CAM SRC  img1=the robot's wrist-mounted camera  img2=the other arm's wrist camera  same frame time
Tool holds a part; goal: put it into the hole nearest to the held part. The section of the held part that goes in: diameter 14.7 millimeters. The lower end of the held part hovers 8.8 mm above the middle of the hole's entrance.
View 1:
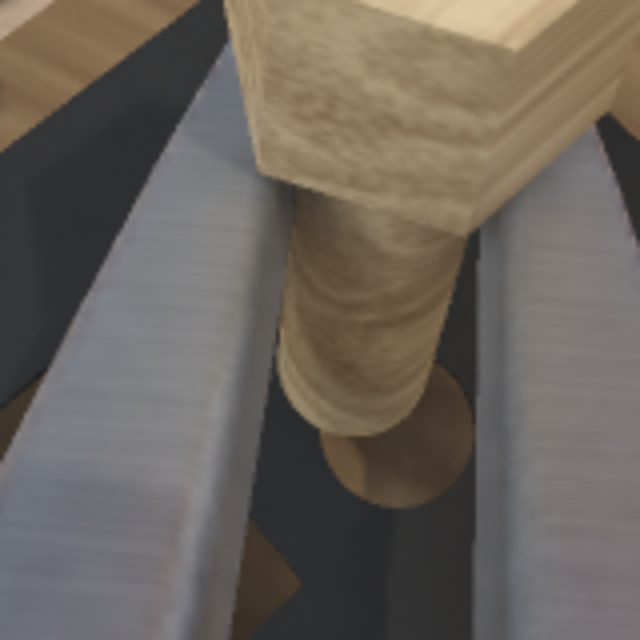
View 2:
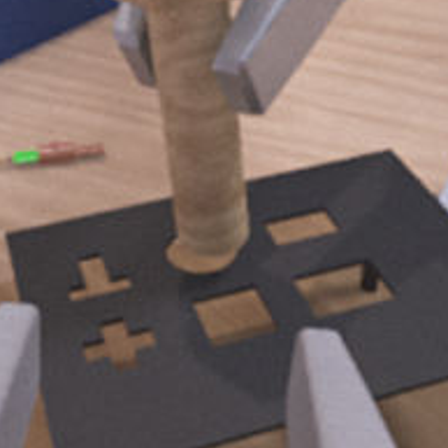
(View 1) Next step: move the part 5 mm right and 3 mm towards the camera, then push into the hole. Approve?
Not yet. Swing the part's upper end 4° towards the camera, pivoting on its tip. Then make that move, and slide it straight in.
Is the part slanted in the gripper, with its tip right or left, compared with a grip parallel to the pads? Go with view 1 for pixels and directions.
left
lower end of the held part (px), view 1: (353, 359)
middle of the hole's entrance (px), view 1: (397, 424)
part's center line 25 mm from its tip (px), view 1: (374, 250)
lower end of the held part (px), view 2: (213, 232)
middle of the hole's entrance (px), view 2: (201, 248)
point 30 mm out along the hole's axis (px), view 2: (196, 133)
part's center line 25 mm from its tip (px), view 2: (202, 135)
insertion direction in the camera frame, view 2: [0.05, 0.82, 0.57]
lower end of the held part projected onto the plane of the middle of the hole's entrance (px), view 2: (214, 264)
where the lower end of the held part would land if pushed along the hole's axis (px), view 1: (350, 386)
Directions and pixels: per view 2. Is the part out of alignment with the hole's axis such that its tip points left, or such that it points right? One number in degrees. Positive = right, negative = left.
3
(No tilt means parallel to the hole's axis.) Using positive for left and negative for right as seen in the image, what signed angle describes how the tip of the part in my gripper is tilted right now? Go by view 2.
-3°
